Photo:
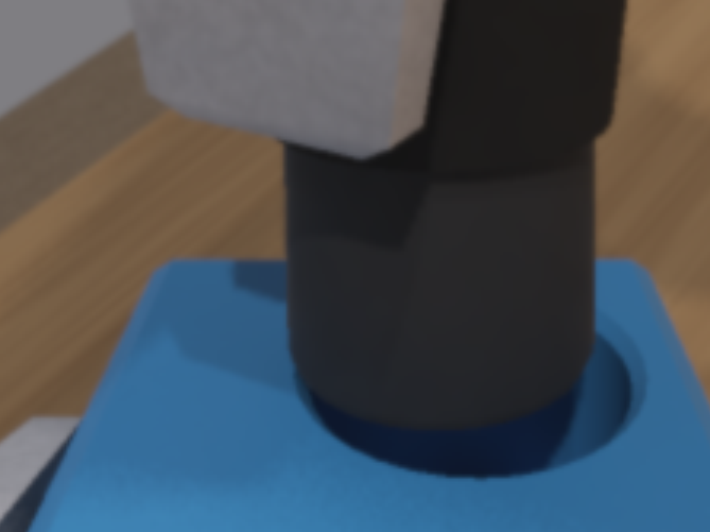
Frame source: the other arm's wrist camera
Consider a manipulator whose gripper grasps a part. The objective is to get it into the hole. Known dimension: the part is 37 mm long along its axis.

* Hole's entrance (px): (469, 359)
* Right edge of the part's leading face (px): (586, 343)
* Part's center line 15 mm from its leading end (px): (438, 102)
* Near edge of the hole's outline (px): (470, 467)
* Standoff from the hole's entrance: 0.5 mm
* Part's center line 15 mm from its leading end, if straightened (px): (444, 105)
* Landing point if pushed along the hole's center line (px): (441, 352)
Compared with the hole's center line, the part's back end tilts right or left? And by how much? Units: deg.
Left, 1 degree
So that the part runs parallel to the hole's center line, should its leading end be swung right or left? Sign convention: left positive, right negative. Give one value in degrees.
1
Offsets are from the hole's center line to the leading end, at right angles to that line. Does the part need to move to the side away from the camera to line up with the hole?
No
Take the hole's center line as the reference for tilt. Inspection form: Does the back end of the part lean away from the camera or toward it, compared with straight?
The back end leans 2° away from the camera.
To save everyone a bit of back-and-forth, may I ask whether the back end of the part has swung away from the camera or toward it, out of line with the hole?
Away
